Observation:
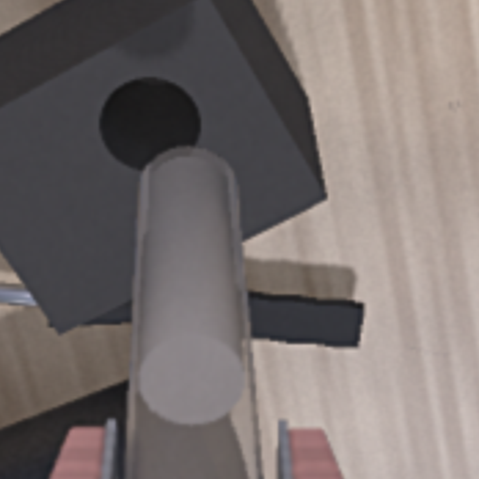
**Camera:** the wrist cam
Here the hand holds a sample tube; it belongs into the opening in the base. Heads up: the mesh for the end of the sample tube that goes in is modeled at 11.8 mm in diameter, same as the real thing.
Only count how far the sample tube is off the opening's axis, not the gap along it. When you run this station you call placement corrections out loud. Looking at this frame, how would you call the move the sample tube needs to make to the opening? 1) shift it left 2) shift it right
1
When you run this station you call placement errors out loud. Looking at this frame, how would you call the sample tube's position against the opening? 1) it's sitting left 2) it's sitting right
2
